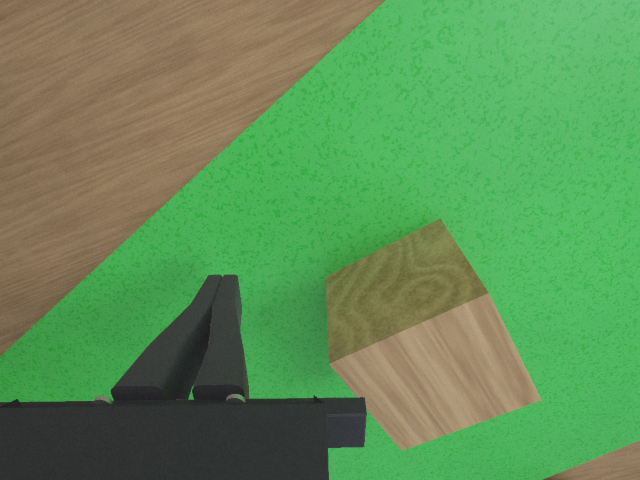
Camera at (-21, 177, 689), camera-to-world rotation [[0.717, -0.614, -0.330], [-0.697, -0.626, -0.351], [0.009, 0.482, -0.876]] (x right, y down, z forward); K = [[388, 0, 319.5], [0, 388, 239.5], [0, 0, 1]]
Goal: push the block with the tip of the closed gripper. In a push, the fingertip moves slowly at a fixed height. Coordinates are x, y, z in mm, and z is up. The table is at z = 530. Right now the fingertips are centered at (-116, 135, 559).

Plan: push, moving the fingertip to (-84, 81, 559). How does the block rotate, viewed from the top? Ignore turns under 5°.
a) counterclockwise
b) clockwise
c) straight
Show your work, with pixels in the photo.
The push goes from (225, 293) to (368, 323).
In the photo, it goes mostly right.
The center of mass is at (421, 331).
The push's line passes through the center of mass.
Pushing right, through the center of mass, slides it with almost no turn.
Answer: c

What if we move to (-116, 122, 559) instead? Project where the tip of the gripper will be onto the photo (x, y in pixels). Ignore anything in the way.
(247, 309)

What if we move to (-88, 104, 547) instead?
(323, 280)

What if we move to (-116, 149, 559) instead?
(196, 272)

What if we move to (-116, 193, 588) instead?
(49, 238)
